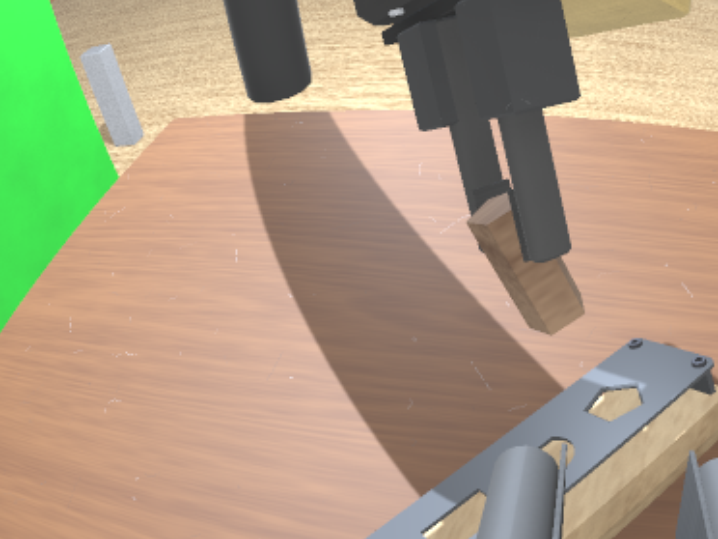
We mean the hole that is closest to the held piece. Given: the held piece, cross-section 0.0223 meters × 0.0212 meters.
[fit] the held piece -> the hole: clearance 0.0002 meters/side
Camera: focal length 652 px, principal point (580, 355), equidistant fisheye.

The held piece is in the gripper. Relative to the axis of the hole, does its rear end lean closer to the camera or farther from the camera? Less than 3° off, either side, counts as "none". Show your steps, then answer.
Tip at (558, 314)
30 mm back along its center line: (520, 246)
If it were straight, that would be at (530, 238)
The difference has a component of 2.5 px closer to the camera
At about 0.91 px/mm, that's 2.5 / 0.91 = 2.7 mm
Its rear end leans asin(2.7 / 30) = 5° that way, so its tip points farther from the camera
Answer: Closer
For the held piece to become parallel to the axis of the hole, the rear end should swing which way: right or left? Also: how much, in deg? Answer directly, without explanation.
Right, 8°
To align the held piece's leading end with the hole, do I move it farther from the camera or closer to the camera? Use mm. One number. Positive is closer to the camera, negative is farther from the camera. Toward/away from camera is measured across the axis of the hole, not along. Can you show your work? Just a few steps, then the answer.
Tip at (558, 314), hole at (614, 400)
Gap along the axis ≈ 45.3 mm
Pushed straight in, it lands at (595, 414)
Its miss has a component of 6.2 px closer to the camera
Scale that way ≈ 1.42 px/mm
Offset = 6.2 / 1.42 = 4.4 mm
Answer: -4.4
